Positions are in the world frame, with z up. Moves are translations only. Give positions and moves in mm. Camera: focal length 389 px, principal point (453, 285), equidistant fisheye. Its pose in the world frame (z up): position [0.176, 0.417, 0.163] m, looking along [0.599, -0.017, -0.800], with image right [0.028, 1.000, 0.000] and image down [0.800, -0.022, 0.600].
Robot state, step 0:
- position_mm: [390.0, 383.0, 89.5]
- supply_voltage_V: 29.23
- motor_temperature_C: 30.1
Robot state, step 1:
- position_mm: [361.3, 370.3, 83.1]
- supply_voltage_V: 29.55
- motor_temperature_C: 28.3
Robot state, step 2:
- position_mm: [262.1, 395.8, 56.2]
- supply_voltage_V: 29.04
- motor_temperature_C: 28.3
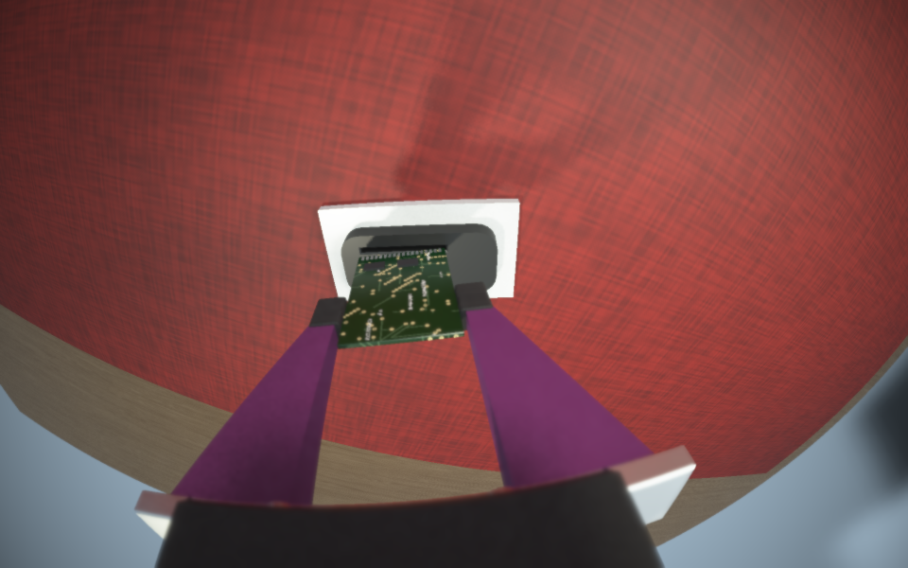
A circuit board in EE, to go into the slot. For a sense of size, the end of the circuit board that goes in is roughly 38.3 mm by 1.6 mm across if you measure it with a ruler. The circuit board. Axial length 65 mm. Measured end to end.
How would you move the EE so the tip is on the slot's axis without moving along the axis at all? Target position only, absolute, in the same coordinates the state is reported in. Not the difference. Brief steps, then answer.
Now at [262.1, 395.8, 56.2]
Move by [0.2, 0.0, 0.0]
x: 262.1 + 0.2 = 262.3
y: 395.8 + 0.0 = 395.8
z: 56.2 + 0.0 = 56.2
Final answer: [262.3, 395.8, 56.2]

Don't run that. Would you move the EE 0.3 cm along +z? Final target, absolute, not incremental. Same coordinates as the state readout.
[262.1, 395.8, 59.2]

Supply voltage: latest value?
29.04 V

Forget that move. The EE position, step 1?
[361.3, 370.3, 83.1]
